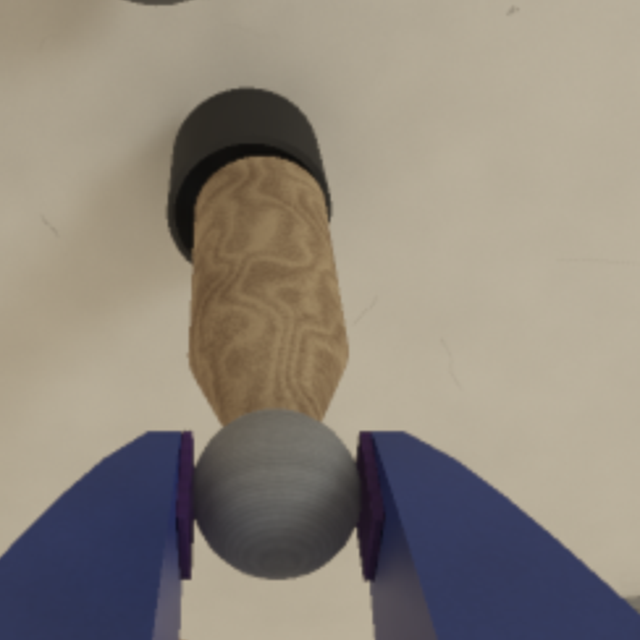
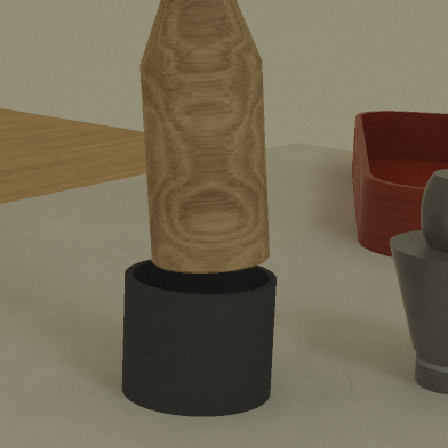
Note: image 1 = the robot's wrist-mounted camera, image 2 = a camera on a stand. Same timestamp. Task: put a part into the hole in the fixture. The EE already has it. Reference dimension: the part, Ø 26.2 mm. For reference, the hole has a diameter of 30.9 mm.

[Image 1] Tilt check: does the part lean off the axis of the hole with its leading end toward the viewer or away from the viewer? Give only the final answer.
Toward
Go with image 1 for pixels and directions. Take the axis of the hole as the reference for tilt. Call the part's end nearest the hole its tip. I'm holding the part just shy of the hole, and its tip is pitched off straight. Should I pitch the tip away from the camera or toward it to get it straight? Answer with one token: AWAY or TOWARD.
AWAY
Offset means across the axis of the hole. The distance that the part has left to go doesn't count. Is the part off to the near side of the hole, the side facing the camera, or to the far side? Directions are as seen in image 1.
near
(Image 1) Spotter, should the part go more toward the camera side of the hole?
No
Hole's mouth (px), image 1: (248, 214)
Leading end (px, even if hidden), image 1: (260, 214)
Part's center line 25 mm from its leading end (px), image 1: (264, 288)
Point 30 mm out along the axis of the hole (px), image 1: (253, 291)
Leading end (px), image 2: (210, 259)
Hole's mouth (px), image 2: (201, 275)
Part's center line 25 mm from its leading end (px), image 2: (205, 148)
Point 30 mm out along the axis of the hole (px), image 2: (206, 143)
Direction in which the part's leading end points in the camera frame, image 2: [0.04, 0.97, 0.25]
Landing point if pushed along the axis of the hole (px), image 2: (210, 278)
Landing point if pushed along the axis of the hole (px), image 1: (259, 204)
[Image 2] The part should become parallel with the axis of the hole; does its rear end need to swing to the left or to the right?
Right
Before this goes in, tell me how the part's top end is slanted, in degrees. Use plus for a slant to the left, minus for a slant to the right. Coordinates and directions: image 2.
+5.1°
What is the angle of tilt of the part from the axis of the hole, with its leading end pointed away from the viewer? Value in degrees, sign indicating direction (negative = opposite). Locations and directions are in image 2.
-0.9
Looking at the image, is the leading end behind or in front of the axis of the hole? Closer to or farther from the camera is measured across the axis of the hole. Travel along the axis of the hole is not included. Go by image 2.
In front
